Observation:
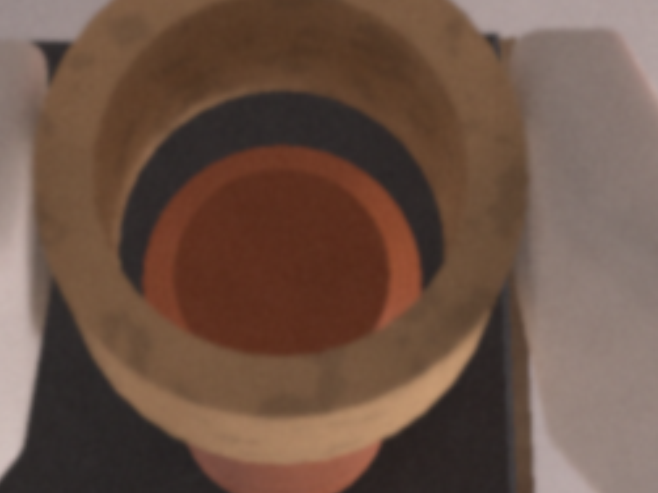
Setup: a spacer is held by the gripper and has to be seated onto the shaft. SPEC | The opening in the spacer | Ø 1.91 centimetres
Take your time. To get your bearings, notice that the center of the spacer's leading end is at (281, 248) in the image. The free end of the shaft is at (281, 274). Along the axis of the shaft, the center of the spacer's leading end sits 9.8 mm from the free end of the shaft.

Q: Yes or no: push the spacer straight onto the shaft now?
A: Yes. It's lined up and straight, so slide it straight on.
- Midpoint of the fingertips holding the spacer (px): (279, 153)
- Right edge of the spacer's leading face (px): (497, 247)
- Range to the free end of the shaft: 15.7 cm
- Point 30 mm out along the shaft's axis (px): (279, 159)
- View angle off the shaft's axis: 11°
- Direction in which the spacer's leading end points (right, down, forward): [0.02, 0.21, 0.98]
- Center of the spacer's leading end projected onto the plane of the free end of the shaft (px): (281, 280)
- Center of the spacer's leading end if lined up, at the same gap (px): (281, 242)
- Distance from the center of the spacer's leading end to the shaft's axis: 0.4 mm
